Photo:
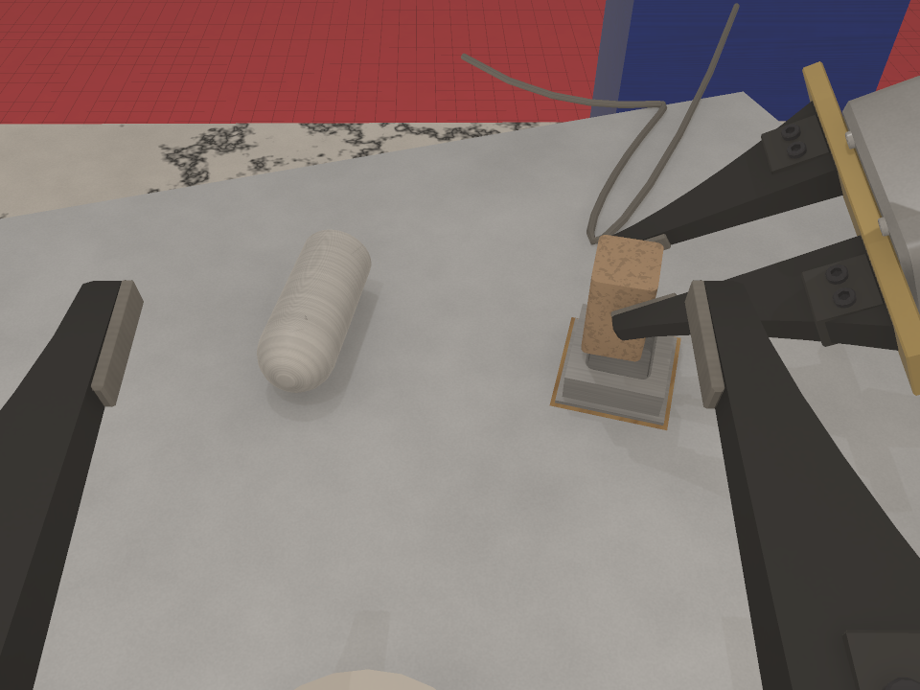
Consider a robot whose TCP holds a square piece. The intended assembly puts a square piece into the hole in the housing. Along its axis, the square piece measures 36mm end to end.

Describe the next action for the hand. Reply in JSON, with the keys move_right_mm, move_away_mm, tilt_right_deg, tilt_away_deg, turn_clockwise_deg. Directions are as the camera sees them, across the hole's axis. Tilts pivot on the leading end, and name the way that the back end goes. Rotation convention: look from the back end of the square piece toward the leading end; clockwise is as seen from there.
{"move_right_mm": 3.5, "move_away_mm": -3.3, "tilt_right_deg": 0, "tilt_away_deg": 0, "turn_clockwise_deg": 2}

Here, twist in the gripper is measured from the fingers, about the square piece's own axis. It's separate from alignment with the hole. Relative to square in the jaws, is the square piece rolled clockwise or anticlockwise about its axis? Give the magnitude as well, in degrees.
12.6° clockwise

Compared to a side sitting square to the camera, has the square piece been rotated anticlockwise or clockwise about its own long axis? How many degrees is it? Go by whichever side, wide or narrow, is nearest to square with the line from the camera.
1.0° anticlockwise
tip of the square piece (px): [613, 334]
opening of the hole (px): [621, 348]
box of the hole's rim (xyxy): [586, 319, 656, 379]
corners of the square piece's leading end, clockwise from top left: [588, 306], [646, 316], [640, 362], [580, 352]
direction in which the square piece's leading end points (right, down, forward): [0.03, 0.60, 0.80]
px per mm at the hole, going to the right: 3.0
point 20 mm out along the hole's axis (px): [629, 311]
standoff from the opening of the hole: 3 mm
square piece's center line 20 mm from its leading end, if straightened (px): [621, 295]
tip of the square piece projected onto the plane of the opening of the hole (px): [612, 339]
